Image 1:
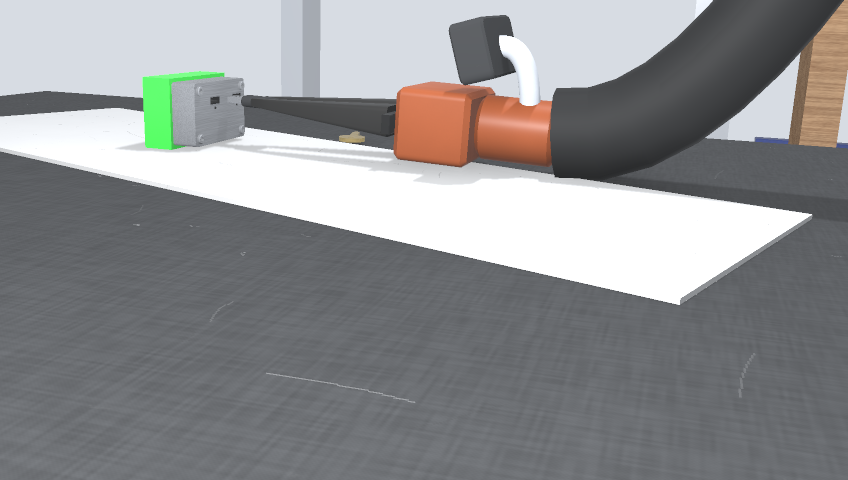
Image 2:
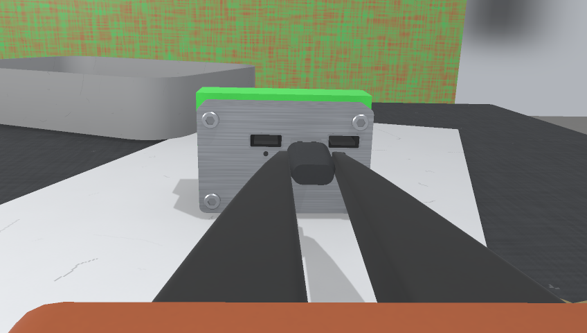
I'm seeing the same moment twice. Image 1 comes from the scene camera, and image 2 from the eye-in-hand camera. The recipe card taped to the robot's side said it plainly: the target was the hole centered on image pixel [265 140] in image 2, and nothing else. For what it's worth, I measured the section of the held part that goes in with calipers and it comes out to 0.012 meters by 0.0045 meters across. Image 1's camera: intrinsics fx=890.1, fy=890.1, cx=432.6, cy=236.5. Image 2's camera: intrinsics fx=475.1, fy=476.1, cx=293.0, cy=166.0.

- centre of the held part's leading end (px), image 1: (231, 98)
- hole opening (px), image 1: (214, 100)
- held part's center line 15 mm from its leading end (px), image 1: (249, 100)
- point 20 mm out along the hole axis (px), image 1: (239, 102)
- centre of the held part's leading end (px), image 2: (305, 143)
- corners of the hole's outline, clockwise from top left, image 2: (250, 134), (281, 134), (281, 147), (250, 146)
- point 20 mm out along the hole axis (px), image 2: (265, 153)
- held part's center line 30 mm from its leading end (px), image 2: (311, 167)
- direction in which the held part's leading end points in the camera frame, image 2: [-0.04, -0.31, 0.95]
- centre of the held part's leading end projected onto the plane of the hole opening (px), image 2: (304, 141)
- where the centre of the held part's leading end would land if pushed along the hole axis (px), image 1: (225, 98)

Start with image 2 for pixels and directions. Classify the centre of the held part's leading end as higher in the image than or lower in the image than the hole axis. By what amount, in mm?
0 mm

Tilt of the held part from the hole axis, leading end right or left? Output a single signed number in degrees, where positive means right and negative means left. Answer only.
+1

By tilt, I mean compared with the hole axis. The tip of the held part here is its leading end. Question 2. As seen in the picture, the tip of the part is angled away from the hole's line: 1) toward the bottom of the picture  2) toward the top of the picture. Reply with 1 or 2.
2

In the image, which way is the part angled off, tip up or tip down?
Tip up
